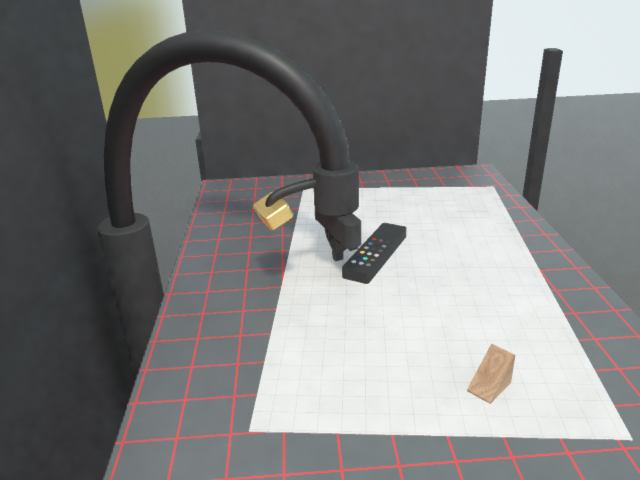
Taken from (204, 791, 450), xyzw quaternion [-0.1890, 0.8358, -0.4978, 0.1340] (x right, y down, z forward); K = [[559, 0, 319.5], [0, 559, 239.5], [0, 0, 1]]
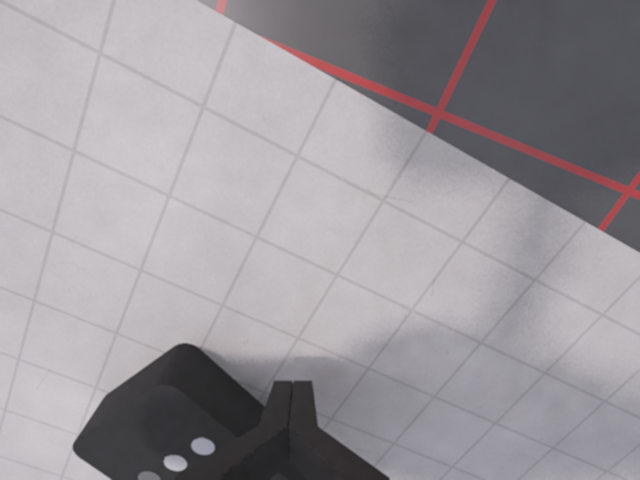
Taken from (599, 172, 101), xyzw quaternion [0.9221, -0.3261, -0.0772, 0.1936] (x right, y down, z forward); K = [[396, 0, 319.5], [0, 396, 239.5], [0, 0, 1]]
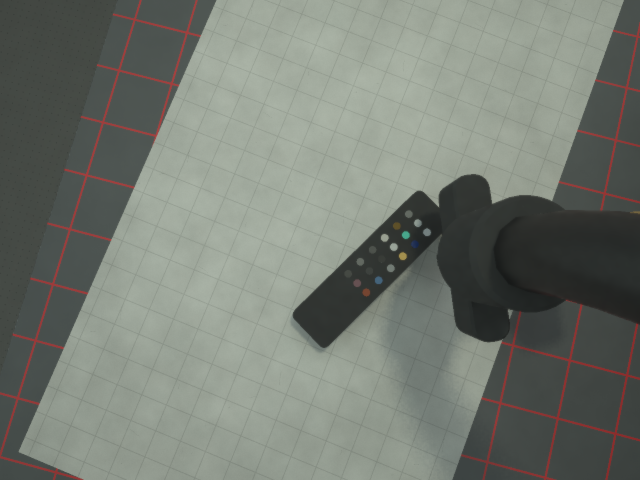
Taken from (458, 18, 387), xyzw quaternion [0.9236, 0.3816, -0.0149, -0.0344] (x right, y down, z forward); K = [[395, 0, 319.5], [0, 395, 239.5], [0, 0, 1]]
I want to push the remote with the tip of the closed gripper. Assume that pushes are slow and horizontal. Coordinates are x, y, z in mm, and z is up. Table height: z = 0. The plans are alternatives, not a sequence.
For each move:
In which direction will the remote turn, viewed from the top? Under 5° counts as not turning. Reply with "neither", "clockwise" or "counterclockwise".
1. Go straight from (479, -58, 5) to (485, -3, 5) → neither
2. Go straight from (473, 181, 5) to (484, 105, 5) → neither
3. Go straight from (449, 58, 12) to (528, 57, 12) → clockwise
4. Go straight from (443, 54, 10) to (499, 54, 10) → neither
